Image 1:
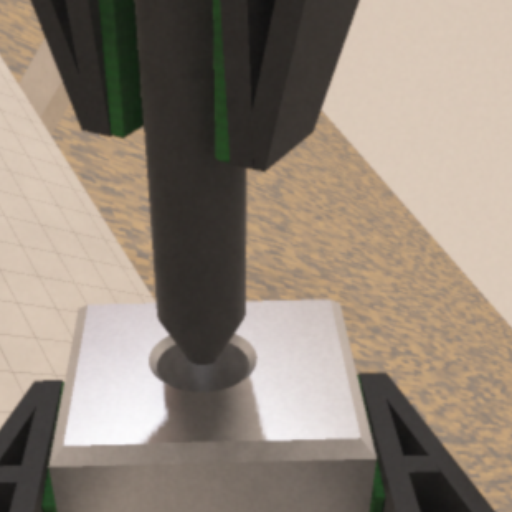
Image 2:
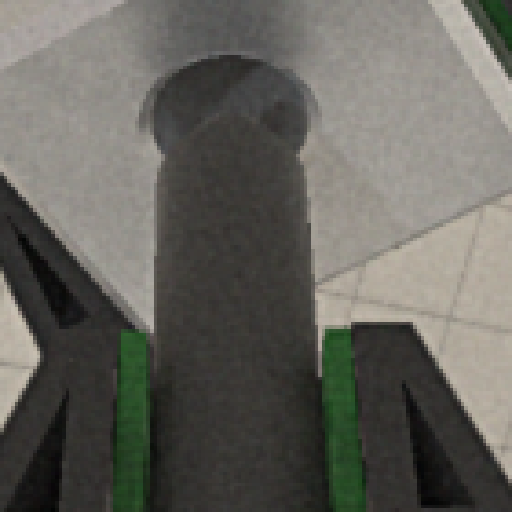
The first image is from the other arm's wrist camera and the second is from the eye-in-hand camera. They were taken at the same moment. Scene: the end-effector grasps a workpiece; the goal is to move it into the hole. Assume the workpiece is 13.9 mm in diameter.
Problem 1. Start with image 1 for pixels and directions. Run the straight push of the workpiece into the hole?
Yes. It's lined up and straight, so push it straight in.
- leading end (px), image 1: (202, 355)
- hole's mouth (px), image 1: (202, 358)
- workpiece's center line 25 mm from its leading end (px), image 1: (198, 214)
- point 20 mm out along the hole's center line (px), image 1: (199, 248)
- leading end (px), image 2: (230, 134)
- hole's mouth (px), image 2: (230, 130)
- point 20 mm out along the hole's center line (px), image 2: (233, 261)
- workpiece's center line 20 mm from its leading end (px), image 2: (233, 265)
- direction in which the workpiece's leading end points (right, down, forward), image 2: [-0.05, -0.69, 0.72]
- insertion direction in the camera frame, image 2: [-0.05, -0.69, 0.72]
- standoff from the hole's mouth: 1 mm
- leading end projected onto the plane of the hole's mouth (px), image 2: (230, 130)
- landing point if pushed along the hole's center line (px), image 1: (202, 358)
